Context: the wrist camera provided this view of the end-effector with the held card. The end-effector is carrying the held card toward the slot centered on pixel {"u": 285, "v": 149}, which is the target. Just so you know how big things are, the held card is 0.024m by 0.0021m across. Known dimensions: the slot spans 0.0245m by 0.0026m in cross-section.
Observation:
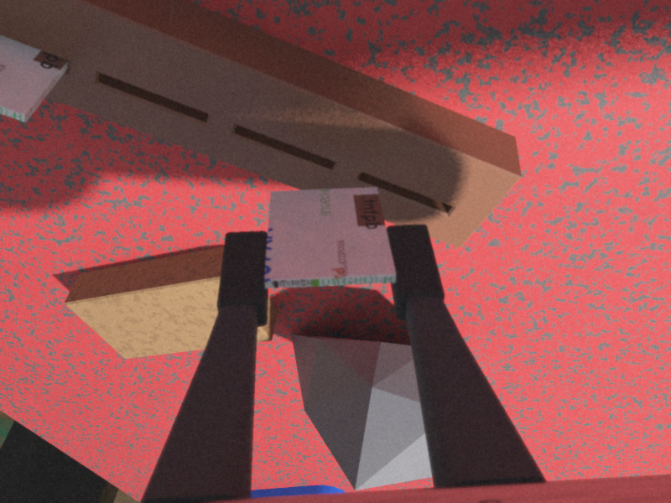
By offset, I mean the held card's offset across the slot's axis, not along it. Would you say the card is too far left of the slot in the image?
No
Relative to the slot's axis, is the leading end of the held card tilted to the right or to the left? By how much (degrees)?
Left, 6.6 degrees
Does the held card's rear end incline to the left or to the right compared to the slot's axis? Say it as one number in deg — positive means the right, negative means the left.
6.6
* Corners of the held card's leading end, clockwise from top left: [270, 190], [377, 186], [376, 194], [271, 198]
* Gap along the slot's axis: 9.5 mm
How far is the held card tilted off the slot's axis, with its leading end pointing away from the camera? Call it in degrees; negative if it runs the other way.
13.3
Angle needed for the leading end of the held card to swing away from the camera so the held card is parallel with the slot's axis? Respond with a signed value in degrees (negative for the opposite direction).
-13.3
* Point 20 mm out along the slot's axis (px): [269, 208]
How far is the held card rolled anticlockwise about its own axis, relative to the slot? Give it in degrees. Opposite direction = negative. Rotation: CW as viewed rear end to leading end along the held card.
22.6
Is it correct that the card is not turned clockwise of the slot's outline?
Yes
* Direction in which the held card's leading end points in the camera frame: [-0.05, -0.59, 0.81]
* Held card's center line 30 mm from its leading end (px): [330, 275]
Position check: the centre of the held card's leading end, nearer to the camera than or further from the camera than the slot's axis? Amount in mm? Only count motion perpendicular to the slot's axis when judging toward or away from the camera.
Further, 1.8 mm
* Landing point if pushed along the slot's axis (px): [328, 165]
